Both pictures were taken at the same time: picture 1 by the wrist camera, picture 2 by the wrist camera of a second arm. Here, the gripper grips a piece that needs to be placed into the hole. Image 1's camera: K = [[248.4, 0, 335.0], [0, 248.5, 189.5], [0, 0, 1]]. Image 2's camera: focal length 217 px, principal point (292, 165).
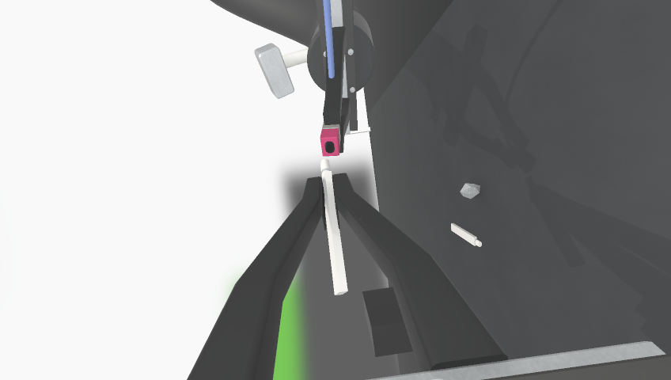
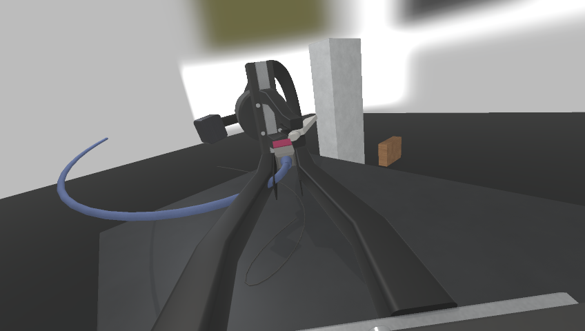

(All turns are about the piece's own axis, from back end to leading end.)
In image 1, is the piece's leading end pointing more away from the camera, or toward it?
Away

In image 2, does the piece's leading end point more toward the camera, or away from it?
Toward
